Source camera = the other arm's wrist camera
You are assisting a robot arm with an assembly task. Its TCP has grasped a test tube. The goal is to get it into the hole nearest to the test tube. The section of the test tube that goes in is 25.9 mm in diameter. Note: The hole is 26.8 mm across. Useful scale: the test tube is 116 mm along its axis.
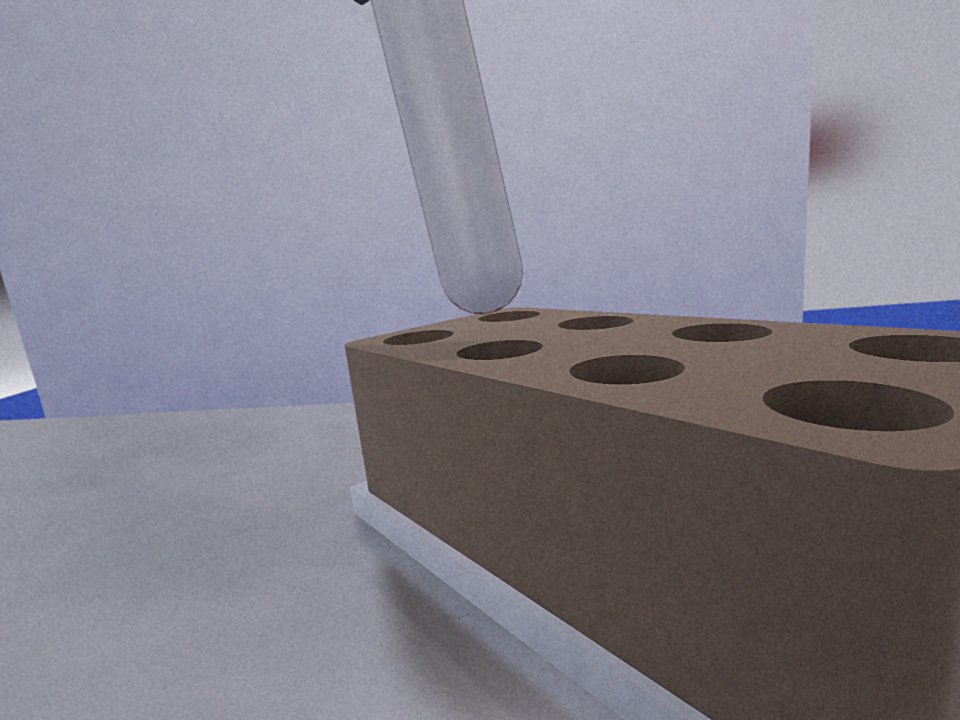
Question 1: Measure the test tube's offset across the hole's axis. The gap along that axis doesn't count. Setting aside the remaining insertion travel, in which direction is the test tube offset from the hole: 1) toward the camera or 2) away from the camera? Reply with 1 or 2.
2
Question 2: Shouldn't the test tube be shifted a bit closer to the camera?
Yes
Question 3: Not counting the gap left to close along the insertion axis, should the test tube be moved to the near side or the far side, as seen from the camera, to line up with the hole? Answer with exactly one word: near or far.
near
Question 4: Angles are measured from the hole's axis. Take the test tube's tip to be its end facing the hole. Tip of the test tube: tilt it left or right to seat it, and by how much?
Left by 7.7°
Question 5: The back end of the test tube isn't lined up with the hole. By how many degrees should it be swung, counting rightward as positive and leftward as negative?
+7.7°
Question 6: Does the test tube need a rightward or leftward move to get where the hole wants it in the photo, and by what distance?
Rightward, 1.6 mm
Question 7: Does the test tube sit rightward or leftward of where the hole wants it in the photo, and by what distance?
Leftward, 1.6 mm
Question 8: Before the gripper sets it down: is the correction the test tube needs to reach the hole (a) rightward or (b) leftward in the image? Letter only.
a
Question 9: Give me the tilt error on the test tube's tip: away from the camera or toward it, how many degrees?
Toward the camera, 4.9°
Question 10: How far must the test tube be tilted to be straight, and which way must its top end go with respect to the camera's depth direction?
4.9 degrees, top end toward the camera
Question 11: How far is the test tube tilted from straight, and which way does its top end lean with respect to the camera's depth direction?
4.9 degrees, top end away from the camera
